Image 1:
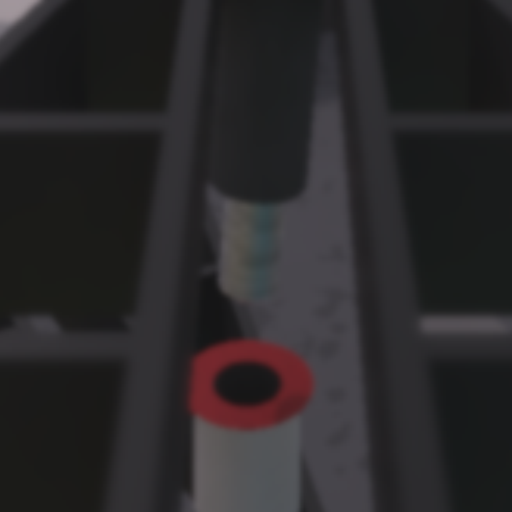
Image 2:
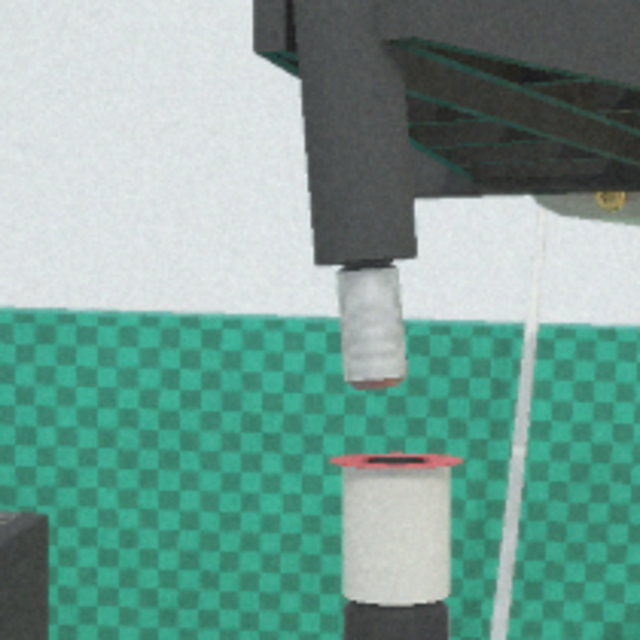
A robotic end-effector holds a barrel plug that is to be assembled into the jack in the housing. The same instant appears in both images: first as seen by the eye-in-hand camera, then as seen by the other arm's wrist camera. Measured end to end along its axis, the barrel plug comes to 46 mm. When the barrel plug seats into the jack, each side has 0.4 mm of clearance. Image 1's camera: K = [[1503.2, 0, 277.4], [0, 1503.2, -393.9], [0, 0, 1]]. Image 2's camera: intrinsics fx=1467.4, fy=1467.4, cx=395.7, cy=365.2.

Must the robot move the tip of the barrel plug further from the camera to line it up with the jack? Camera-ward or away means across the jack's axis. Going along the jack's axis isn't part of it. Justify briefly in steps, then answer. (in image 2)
Image 2: tip at (376, 387), jack at (396, 460)
Image 1: tip at (248, 291), jack at (247, 383)
Let g be the gap along the axis, d the offset away from image 2's camera, and s the offset to the right in image 2
s ≈ -1.7 mm
In image 2 it looks 6.4 mm out along the axis: 0.99 g + 0.11 d = 6.4
In image 1 it looks 7.5 mm out along the axis: 0.8 g - 0.53 d - 0.27 s = 7.5
Solving: g = 6.8 mm, d = -3.0 mm
So: yes
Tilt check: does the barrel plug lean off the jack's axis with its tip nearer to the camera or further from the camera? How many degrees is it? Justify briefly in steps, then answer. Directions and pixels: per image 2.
If it were straight, the barrel plug would be seen about 87° from end-on
It's seen about 87° from end-on
Its rear end leans 87 - 87 = 0°
So: 0°
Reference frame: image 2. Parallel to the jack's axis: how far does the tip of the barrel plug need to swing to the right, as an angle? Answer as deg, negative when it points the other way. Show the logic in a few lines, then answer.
Tip at (376, 387)
30 mm back along its center line: (348, 42)
If it were straight, that would be at (376, 40)
The difference has a component of 27.7 px to the left
At about 11.57 px/mm, that's 27.7 / 11.57 = 2.4 mm
Its rear end leans asin(2.4 / 30) = 5° that way, so its tip points to the right
So: -5
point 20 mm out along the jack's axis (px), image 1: (246, 177)
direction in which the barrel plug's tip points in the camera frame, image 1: [-0.08, 0.99, 0.14]
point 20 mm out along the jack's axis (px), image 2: (396, 236)
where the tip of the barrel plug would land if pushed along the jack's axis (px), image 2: (376, 464)
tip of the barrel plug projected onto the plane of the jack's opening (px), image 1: (248, 358)
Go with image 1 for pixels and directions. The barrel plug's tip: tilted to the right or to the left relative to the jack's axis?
left
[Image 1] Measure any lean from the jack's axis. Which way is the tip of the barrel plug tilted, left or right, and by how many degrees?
Left, 4 degrees
